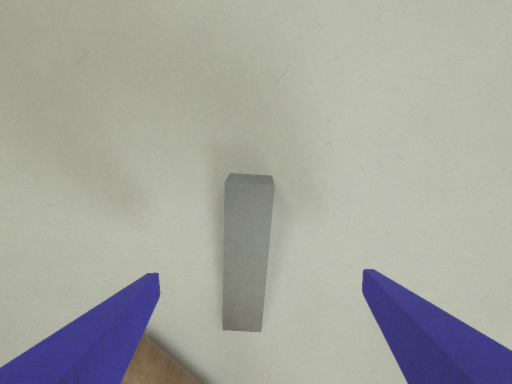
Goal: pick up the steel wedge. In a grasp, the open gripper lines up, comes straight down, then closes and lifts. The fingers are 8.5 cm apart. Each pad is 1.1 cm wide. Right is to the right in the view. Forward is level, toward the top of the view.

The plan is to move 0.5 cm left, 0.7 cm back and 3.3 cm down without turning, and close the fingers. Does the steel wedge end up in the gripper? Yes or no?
Yes
